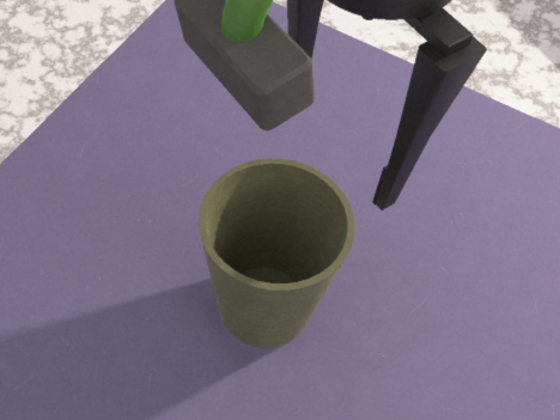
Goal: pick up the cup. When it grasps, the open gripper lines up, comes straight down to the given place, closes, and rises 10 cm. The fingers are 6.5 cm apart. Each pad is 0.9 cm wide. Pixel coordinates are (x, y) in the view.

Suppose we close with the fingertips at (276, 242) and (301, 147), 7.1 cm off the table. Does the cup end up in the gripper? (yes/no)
yes
